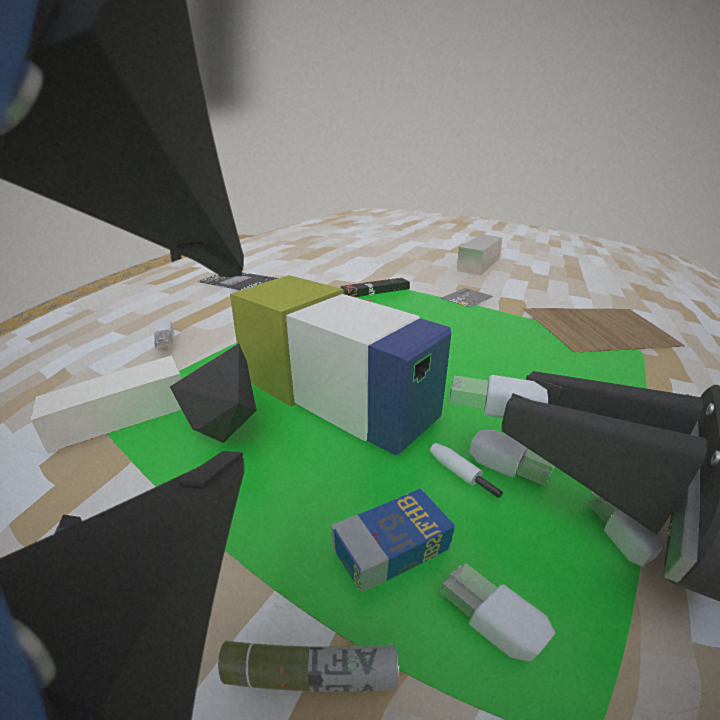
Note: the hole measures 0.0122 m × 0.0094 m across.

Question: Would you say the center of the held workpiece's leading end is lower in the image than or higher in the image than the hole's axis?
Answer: lower
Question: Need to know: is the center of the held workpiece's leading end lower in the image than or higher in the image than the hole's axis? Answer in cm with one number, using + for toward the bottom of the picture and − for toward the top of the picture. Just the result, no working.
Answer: +0.41
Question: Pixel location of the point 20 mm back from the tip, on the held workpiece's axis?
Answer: (498, 396)
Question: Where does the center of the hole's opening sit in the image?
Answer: (422, 367)
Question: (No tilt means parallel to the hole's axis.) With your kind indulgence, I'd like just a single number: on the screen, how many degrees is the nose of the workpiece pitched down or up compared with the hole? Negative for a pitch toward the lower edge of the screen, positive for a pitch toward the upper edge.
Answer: -12°
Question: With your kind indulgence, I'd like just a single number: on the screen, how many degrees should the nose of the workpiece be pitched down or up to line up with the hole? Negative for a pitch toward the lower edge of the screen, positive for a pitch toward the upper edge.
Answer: +12°
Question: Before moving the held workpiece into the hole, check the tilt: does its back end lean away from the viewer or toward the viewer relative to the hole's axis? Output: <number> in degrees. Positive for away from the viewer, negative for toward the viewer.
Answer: +18
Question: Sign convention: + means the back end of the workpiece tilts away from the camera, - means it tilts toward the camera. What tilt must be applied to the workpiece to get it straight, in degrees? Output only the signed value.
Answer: -18
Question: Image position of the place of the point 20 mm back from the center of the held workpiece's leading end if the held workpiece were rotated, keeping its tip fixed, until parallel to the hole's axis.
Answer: (494, 405)
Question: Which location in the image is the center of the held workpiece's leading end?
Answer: (451, 388)
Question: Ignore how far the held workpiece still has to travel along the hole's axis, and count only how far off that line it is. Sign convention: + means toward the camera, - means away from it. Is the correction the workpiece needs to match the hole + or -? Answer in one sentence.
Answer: The correction is +.
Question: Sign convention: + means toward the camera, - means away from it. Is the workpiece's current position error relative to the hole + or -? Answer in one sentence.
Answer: The error is -.
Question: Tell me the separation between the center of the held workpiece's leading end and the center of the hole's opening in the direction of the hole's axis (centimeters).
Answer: 1.52 cm
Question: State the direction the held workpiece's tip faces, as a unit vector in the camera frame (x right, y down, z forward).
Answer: [-0.95, -0.15, 0.29]
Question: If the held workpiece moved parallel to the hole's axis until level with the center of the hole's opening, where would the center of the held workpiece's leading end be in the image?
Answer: (420, 377)
